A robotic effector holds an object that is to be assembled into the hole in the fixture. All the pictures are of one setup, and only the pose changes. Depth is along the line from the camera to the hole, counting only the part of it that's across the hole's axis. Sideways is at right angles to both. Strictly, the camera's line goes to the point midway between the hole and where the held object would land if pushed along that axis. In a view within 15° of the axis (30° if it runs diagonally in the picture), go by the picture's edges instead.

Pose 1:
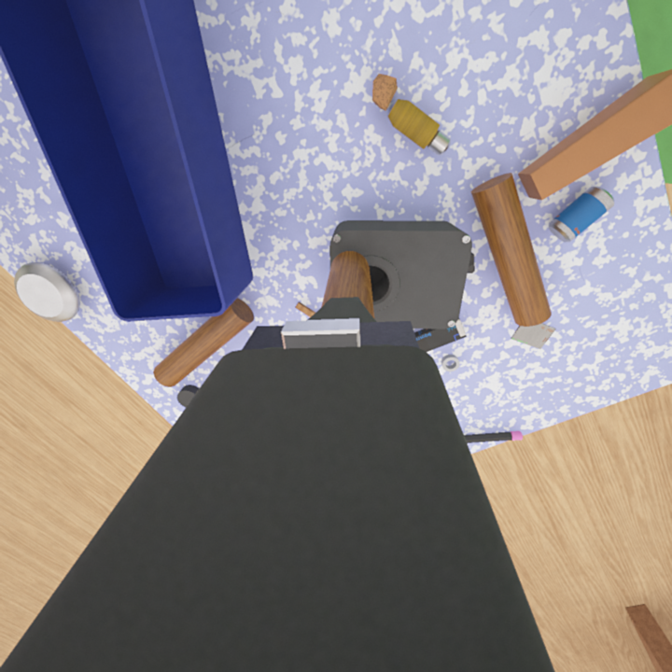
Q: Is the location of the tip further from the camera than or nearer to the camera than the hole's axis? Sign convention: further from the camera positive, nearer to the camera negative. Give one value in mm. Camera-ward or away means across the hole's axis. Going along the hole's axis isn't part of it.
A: -13
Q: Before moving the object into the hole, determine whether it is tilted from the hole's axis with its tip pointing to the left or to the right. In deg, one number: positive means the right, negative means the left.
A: 0
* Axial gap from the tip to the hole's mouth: 1 mm

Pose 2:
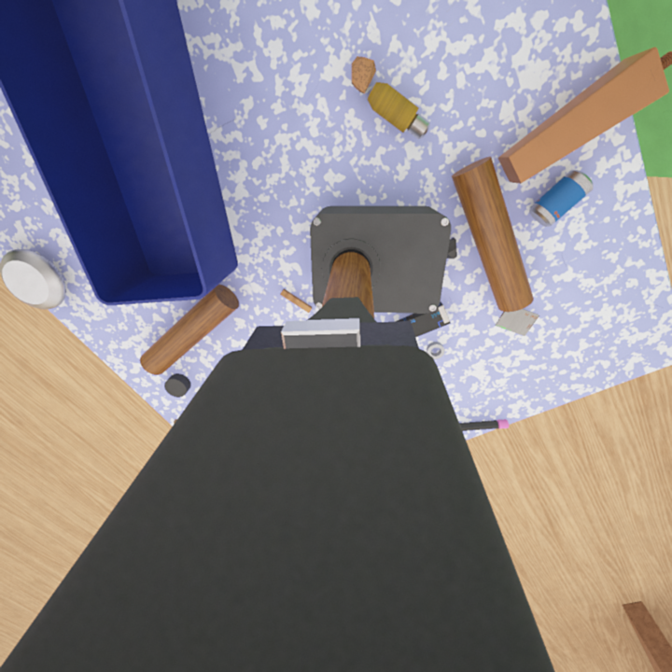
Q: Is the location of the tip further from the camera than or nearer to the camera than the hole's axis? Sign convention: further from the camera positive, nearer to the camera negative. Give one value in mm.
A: 0
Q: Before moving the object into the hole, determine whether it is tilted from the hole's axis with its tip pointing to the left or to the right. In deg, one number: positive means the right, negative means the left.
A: 0
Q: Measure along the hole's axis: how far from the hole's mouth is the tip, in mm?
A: Hard to tell from this far: about 0 to 25 mm. A closer look would help.

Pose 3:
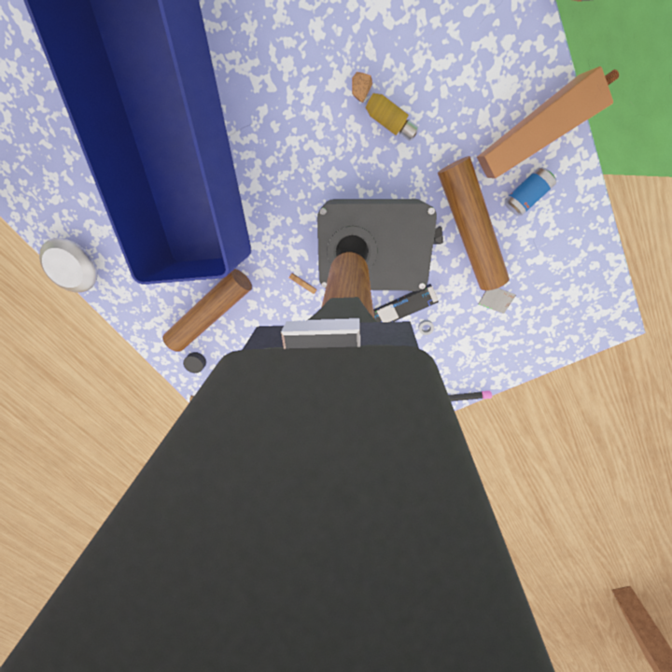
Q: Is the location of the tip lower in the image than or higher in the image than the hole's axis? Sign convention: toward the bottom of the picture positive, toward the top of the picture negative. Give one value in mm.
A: +2
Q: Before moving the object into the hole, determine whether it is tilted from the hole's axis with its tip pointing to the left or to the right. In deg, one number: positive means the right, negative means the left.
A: 0
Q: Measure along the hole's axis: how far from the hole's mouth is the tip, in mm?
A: Hard to tell when looking along the axis: about 45 to 77 mm. A side view would settle it.

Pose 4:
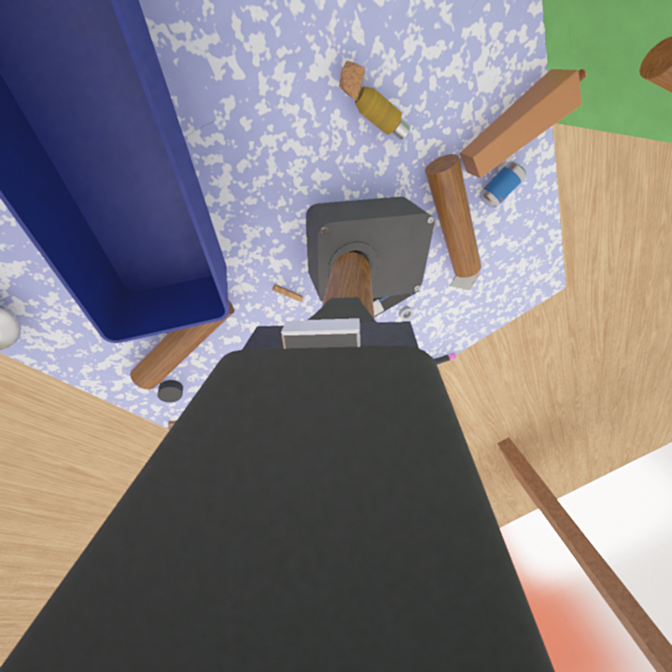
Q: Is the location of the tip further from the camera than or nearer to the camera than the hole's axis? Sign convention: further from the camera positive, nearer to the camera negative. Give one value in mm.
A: -19
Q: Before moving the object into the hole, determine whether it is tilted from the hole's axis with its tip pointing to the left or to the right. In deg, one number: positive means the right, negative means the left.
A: +10
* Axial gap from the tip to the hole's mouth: 31 mm

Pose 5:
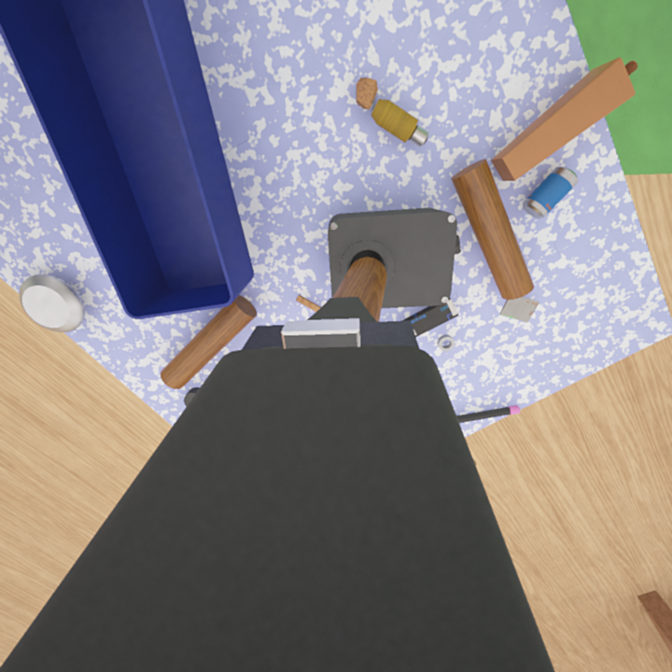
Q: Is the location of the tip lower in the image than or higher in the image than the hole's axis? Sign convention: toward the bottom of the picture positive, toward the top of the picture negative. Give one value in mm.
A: 0
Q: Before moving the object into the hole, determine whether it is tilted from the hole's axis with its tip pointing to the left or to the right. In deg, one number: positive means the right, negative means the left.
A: +11
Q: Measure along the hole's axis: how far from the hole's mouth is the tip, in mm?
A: Hard to tell when looking along the axis: about 17 to 46 mm. A side view would settle it.

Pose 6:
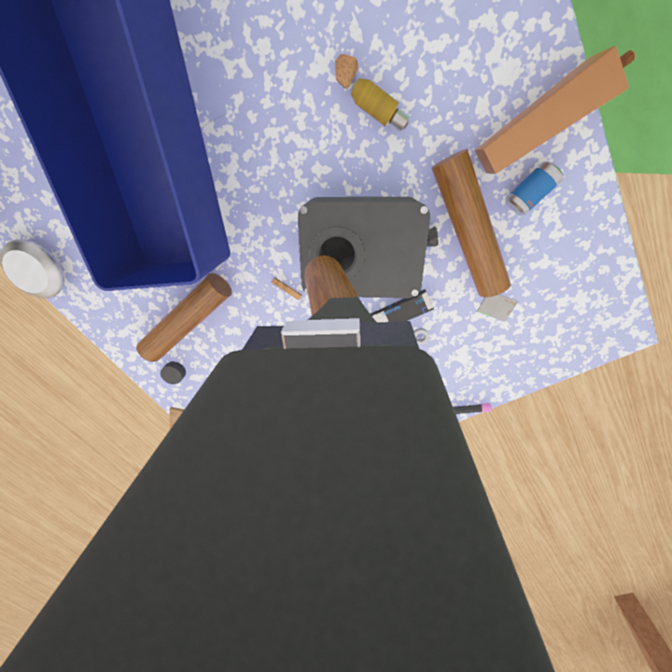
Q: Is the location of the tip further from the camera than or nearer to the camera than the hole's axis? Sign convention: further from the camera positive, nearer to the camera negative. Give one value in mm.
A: +10
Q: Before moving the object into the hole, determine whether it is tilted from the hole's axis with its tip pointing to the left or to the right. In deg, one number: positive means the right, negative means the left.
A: -10
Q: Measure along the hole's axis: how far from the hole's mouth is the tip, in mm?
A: Hard to tell when looking along the axis: about 18 to 46 mm. A side view would settle it.

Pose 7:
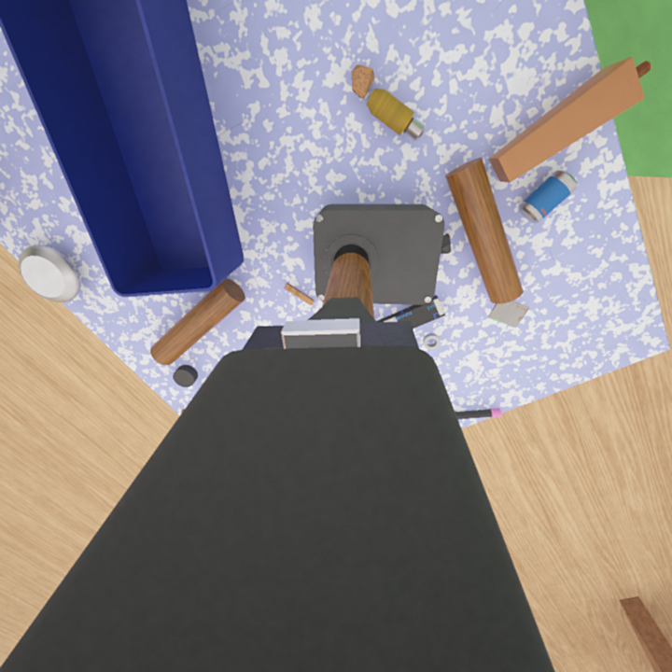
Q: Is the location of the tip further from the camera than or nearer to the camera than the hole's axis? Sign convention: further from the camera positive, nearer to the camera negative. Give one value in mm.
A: 0
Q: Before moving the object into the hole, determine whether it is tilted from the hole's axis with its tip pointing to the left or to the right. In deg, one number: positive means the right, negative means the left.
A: 0
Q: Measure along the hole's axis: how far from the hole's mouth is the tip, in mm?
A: Hard to tell from this far: about 17 to 46 mm. A closer look would help.
